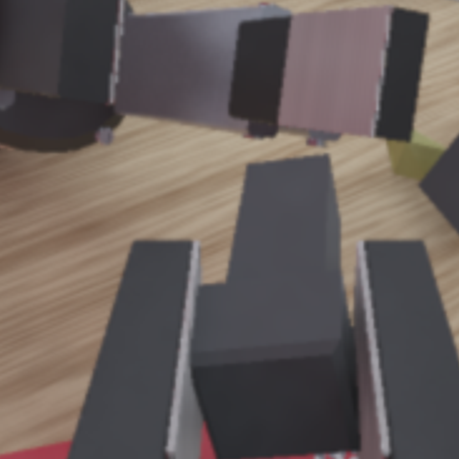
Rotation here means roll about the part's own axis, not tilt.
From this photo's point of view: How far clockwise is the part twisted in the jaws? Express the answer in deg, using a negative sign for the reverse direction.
-10

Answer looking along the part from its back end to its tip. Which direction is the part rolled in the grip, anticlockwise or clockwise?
Anticlockwise

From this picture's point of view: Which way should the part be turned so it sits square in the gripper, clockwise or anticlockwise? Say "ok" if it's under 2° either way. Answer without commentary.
Clockwise

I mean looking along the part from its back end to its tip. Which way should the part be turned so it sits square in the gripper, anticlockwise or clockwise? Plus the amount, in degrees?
Clockwise, 10°
